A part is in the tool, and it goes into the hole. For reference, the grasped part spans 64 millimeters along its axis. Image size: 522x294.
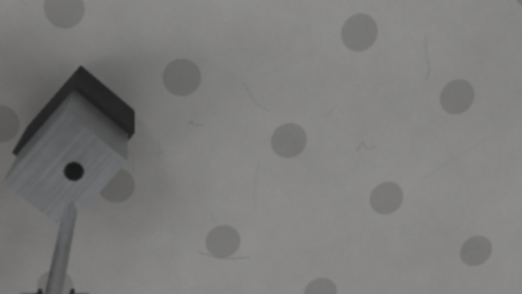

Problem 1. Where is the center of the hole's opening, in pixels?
x=73, y=171

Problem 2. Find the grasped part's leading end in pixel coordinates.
x=72, y=201

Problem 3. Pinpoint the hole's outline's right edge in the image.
x=83, y=173

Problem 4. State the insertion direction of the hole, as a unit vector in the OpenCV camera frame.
[-0.12, -0.28, 0.95]

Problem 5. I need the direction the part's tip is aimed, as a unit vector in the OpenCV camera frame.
[-0.10, -0.39, 0.91]

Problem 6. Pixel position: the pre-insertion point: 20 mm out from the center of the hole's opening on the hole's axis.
x=65, y=203

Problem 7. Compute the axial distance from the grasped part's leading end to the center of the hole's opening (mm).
10 mm

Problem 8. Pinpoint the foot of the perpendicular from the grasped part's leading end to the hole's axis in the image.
x=69, y=186

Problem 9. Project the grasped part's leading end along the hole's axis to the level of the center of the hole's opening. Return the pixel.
x=75, y=185

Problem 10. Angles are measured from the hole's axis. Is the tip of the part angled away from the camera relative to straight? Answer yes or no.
no

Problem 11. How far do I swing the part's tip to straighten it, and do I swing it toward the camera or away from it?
7.0°, away from the camera

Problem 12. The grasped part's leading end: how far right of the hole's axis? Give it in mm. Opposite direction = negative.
1

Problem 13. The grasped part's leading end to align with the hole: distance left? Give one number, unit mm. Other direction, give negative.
1

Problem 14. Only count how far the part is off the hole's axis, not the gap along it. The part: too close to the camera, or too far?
Too far
